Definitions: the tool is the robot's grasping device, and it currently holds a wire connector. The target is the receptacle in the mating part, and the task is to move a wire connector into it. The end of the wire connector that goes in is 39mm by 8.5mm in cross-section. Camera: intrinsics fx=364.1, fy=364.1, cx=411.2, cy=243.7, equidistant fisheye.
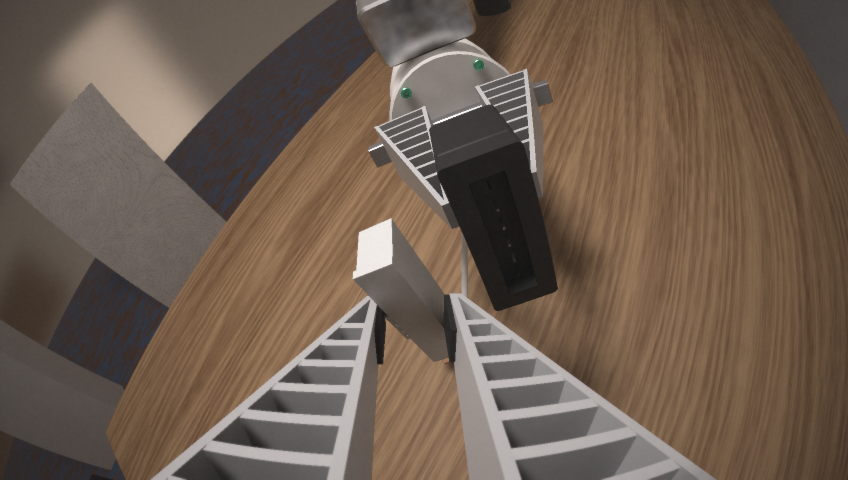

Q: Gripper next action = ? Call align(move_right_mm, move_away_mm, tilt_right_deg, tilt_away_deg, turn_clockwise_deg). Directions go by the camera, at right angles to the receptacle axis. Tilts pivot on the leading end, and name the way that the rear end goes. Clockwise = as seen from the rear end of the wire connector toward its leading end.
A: align(25.8, -3.4, -1, -6, 3)

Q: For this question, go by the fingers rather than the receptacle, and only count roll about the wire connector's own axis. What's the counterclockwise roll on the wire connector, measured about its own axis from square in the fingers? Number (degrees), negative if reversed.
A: 25

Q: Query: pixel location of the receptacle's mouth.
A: (508, 240)

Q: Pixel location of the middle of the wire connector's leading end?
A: (412, 274)

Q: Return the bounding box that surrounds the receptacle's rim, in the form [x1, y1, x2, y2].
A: [468, 170, 537, 294]

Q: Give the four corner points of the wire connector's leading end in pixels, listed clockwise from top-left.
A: (359, 231), (391, 217), (455, 308), (428, 317)

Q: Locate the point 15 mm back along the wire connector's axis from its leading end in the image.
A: (416, 322)

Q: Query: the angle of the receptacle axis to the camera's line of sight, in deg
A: 40°

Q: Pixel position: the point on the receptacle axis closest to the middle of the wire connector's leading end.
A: (510, 245)

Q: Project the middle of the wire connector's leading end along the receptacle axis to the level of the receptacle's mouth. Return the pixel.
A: (412, 269)
